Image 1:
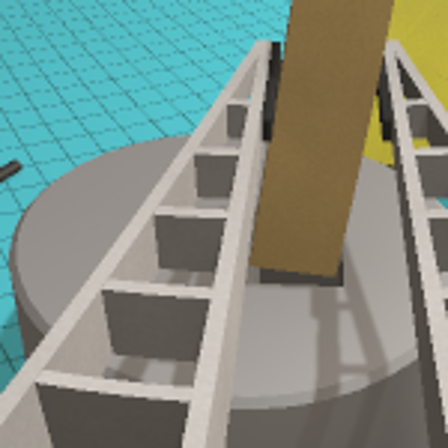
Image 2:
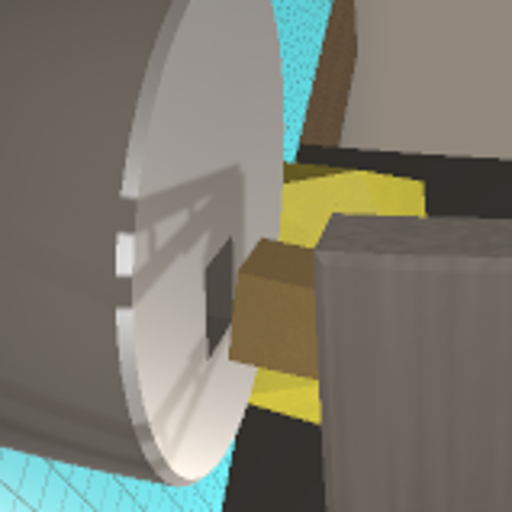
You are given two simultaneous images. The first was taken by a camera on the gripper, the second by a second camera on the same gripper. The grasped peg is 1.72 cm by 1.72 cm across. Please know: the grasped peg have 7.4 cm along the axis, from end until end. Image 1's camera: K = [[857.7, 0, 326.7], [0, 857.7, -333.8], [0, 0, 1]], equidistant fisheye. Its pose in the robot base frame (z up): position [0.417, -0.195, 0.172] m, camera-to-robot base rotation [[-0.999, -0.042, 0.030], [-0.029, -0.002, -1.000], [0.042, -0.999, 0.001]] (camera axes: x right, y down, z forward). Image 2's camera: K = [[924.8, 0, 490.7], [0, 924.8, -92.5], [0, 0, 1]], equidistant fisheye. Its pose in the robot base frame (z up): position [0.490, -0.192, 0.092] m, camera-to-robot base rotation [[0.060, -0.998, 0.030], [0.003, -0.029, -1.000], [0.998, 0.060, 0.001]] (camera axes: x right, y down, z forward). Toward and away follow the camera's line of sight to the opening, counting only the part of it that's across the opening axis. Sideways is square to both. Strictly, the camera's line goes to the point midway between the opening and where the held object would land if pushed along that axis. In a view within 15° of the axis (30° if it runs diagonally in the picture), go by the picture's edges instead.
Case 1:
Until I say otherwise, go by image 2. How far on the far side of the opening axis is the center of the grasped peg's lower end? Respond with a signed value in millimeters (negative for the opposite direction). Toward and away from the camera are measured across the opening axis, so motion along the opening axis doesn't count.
-2.3
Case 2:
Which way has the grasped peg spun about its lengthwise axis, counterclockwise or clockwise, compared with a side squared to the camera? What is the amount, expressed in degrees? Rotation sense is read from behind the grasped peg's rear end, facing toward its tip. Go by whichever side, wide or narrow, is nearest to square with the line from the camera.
counterclockwise, 27°
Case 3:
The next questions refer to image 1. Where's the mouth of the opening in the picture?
(299, 259)
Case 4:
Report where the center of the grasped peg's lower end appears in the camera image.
(293, 246)
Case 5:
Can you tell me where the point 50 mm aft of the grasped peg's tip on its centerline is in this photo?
(332, 43)
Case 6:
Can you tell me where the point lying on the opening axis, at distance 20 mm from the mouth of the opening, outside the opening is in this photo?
(302, 186)
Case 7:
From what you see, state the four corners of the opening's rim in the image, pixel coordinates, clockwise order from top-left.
(259, 232), (341, 236), (343, 286), (254, 282)
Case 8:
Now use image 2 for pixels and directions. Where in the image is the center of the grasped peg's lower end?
(244, 297)
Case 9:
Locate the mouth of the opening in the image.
(220, 296)
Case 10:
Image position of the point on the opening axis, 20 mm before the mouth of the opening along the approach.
(329, 309)
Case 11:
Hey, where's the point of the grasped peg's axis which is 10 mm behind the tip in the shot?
(299, 309)
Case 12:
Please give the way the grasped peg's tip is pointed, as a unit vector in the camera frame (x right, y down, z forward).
[-0.98, -0.17, 0.00]
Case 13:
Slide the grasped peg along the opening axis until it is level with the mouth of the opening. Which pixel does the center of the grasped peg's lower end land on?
(217, 293)
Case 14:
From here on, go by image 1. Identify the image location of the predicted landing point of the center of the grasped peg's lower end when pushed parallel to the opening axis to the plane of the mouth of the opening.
(293, 264)
